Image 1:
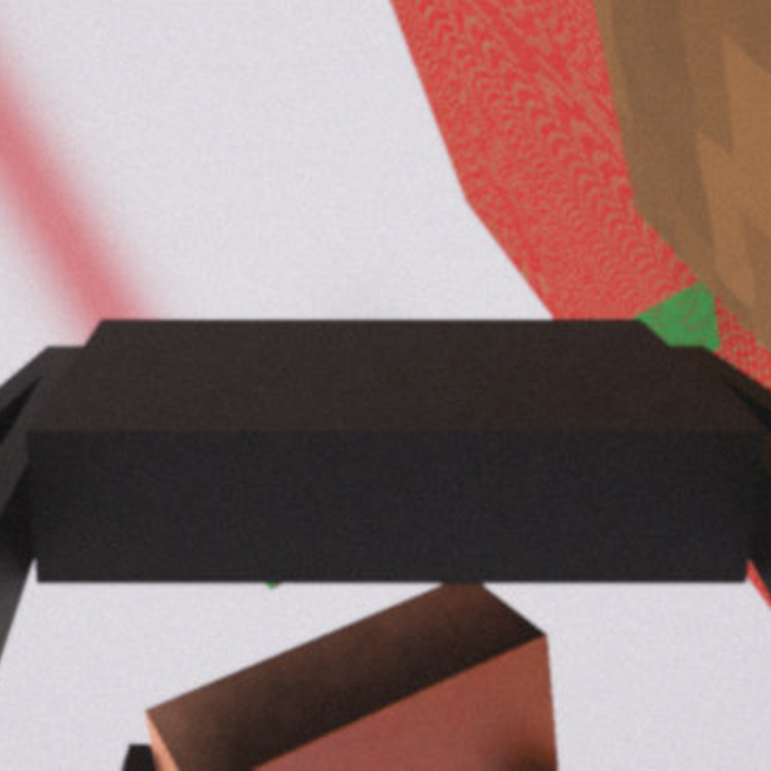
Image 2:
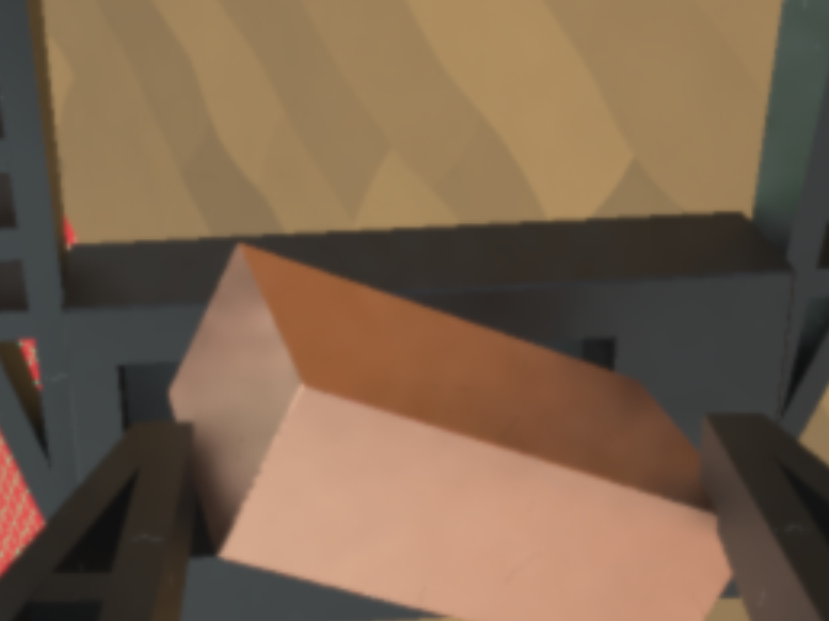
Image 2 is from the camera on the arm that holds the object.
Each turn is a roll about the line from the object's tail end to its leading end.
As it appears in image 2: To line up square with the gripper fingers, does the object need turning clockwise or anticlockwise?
Anticlockwise
